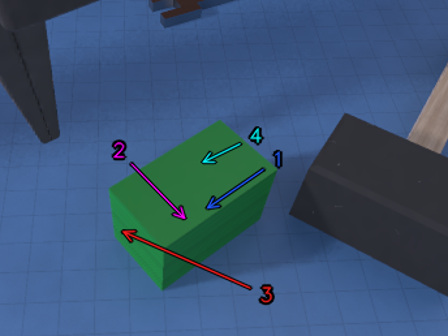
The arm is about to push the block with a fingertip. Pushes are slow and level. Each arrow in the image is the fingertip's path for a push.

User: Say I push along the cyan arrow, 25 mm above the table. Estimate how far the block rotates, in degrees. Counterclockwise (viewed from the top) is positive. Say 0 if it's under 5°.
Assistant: 15
